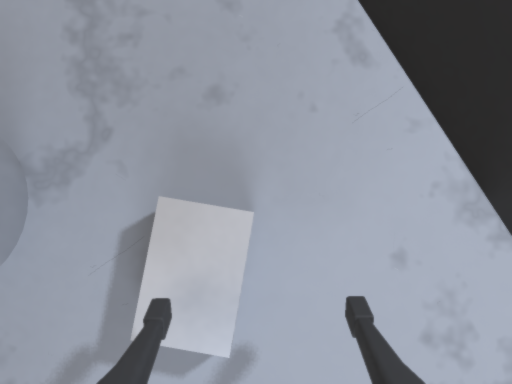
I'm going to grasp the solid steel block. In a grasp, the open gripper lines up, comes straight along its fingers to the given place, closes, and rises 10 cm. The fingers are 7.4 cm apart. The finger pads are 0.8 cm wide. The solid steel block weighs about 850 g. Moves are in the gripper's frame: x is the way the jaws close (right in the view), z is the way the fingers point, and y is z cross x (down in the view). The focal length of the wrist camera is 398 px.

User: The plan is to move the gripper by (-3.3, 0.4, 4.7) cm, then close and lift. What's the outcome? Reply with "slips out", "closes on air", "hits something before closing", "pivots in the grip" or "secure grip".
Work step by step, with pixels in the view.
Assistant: Open fingertips: (127, 262) and (264, 261)
Their height above the table: 1.2 cm
Way in: clear.
The fingers overlap it by 2.3 cm from their tips.
Width at the pads: 5.1 cm
Once gripped, the pads press on it about 10° from head-on.
Weight: about 850 g
Center of mass: (198, 272)
The pads can hold that.
Answer: secure grip

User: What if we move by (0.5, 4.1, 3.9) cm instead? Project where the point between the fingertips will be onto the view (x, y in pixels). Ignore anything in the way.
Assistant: (268, 329)

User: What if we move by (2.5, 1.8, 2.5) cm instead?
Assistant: (308, 308)

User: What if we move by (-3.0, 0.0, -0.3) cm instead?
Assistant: (187, 312)

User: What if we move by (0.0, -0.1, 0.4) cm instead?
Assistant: (258, 301)
